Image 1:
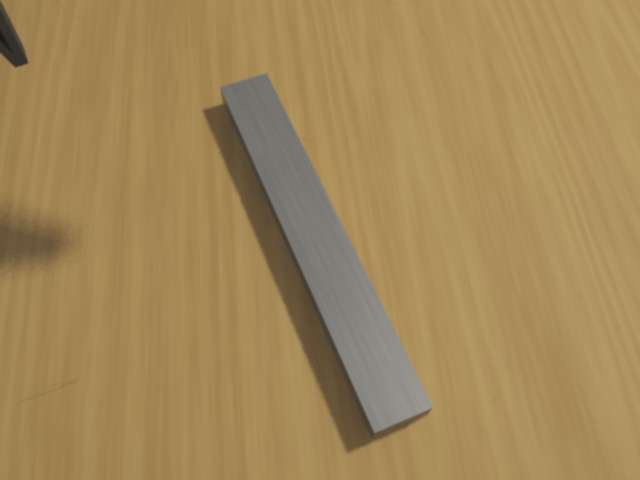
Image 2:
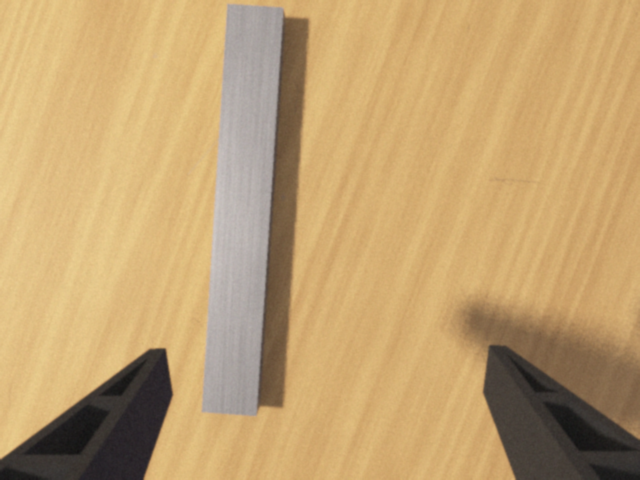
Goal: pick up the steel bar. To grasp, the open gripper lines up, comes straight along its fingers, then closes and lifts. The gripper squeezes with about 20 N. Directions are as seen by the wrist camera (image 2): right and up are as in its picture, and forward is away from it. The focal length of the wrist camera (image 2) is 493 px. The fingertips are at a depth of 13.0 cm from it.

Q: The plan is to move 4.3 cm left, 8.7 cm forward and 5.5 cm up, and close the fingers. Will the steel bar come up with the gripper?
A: No

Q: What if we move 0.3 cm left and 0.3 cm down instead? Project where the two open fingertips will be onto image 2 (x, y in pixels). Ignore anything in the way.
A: [158, 382] and [474, 379]

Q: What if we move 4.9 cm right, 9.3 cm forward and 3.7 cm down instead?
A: [339, 398] and [524, 397]

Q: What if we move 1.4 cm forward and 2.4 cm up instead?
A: [184, 277] and [469, 274]

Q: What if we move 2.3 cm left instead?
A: [84, 372] and [399, 369]

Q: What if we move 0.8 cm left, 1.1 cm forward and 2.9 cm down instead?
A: [153, 463] and [445, 462]
